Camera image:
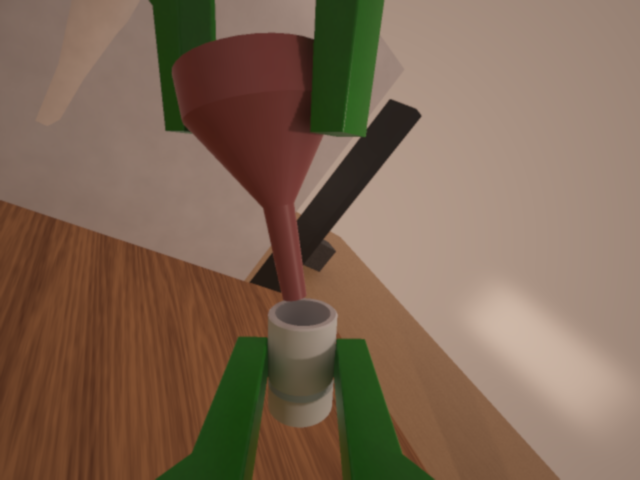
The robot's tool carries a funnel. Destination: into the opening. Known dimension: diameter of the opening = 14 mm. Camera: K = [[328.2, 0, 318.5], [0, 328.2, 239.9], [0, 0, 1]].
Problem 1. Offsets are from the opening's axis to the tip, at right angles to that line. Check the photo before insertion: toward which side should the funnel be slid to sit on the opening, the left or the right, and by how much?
The right, 2.2 mm
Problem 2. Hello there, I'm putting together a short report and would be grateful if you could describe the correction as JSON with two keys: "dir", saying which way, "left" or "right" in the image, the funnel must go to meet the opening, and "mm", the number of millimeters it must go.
{"dir": "right", "mm": 2.2}
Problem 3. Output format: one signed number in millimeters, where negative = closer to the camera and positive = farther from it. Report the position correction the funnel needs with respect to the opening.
-3.4
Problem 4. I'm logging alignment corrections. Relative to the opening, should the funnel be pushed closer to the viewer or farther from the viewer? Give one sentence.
It should be pushed closer to the viewer.
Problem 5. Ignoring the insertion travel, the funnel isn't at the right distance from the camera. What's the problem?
It's too far from the camera.
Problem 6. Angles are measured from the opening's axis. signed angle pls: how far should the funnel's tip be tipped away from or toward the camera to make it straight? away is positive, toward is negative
+6°
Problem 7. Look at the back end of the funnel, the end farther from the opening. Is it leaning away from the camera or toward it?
Away
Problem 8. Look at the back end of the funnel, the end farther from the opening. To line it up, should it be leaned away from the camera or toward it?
Toward it
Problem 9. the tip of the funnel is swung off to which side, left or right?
right
